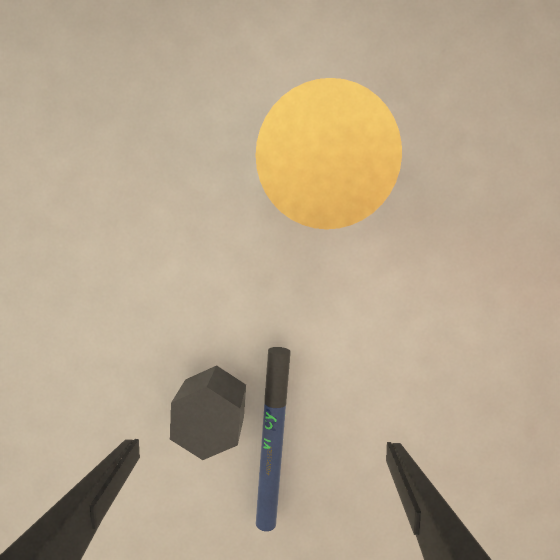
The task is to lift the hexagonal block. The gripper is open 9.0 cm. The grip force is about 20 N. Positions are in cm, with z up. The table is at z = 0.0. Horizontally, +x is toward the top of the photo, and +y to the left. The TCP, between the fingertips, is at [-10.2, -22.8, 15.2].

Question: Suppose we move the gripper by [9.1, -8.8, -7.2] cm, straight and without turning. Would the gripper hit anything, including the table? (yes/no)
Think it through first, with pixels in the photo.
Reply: Path of the gripper's tip: [262, 449] to [447, 200]
Height above the table: 15.2 cm to 8.0 cm
After 11.5 cm, a finger hits the can at [322, 227].
Answer: yes
